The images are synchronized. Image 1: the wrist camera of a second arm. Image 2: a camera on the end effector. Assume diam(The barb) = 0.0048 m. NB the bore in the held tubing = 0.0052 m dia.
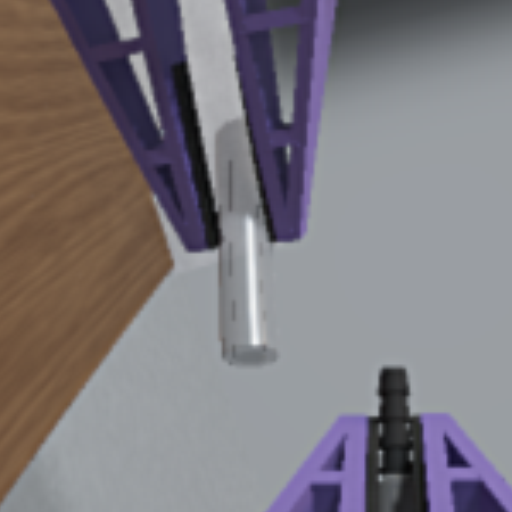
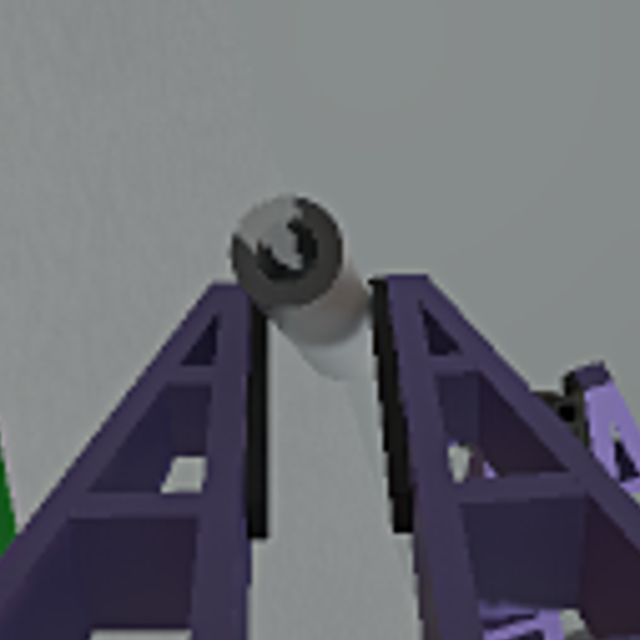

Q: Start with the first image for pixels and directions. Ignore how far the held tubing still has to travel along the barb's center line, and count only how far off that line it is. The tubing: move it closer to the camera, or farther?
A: Closer
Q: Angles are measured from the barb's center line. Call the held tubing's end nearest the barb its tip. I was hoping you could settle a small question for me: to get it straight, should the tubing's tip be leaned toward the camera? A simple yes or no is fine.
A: No
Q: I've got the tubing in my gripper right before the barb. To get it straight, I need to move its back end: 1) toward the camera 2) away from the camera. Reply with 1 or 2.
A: 1
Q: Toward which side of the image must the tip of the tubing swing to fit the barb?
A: Left
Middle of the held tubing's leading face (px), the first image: (250, 357)
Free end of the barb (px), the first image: (393, 369)
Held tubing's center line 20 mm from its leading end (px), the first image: (245, 250)
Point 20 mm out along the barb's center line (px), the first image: (390, 242)
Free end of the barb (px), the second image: (567, 412)
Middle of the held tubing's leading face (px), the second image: (344, 340)
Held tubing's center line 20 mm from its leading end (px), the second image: (323, 308)
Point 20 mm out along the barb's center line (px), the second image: (600, 405)
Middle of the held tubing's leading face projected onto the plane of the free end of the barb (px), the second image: (343, 345)
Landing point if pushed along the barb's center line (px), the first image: (249, 396)
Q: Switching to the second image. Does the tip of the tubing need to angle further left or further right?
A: Further left
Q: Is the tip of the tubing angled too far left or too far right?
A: Too far right
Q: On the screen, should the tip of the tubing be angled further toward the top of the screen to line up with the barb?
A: Yes
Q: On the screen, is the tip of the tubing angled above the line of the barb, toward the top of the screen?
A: No
